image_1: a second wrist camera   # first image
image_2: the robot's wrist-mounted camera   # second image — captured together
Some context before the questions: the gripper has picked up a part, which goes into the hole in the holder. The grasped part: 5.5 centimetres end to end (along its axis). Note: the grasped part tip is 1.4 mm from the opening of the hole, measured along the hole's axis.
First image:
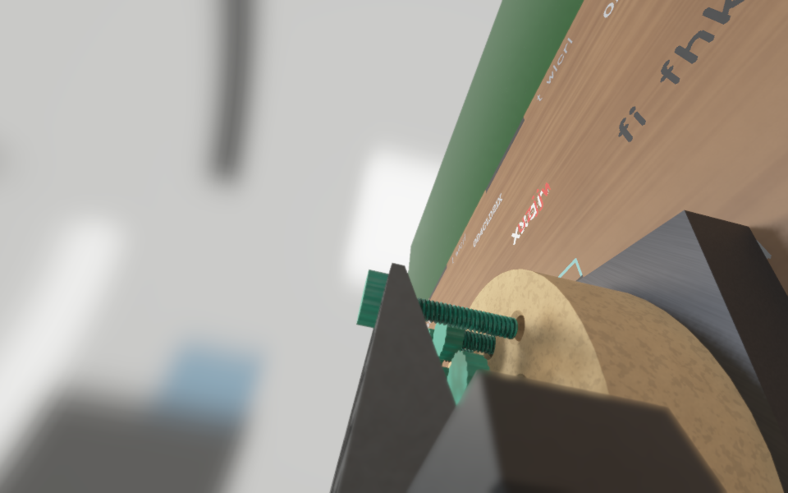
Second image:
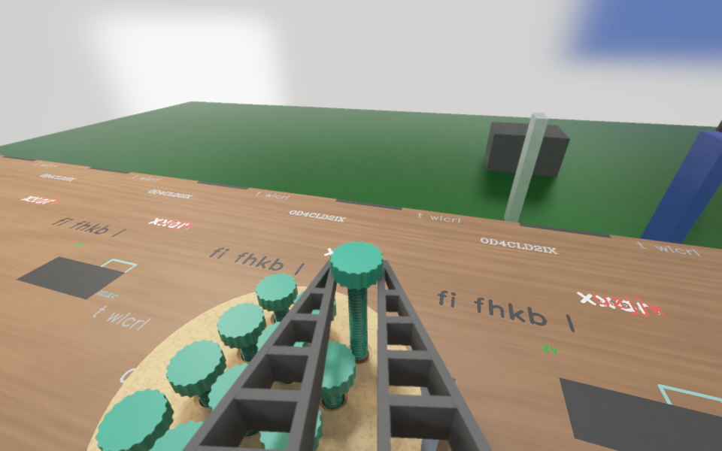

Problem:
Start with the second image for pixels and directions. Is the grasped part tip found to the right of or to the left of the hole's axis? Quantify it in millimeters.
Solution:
0.1 mm left
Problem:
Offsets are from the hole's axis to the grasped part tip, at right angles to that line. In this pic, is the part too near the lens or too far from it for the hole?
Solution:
Too near
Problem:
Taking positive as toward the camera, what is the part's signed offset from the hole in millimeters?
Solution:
+1.1 mm
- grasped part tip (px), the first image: x=512, y=328
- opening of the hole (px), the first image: x=515, y=327
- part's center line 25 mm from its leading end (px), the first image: x=445, y=314
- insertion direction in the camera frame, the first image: [0.97, 0.22, 0.08]
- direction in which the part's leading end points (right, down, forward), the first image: [0.97, 0.22, 0.08]
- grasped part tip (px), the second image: x=358, y=352
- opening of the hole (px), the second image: x=359, y=352
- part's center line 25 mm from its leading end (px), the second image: x=358, y=313
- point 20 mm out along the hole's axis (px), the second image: x=358, y=322
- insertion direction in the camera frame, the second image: [0.01, 0.85, 0.53]
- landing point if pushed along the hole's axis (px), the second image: x=359, y=354
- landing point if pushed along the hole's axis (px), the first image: x=516, y=329
